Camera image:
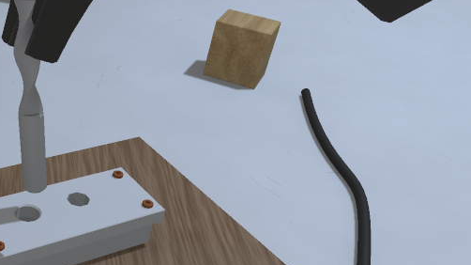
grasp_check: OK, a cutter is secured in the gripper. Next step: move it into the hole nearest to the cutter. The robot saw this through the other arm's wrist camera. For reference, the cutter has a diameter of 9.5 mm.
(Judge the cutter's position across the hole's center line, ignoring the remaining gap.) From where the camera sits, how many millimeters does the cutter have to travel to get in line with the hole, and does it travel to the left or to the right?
2.4 mm, to the left

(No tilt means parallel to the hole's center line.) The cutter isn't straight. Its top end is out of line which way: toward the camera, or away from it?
away

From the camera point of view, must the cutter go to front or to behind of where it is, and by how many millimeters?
To front, 2.4 mm

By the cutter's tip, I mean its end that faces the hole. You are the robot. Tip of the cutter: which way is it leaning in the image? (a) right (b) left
a

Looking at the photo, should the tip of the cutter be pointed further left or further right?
It should be pointed further left.

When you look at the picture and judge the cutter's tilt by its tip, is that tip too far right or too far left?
The tip is too far right.
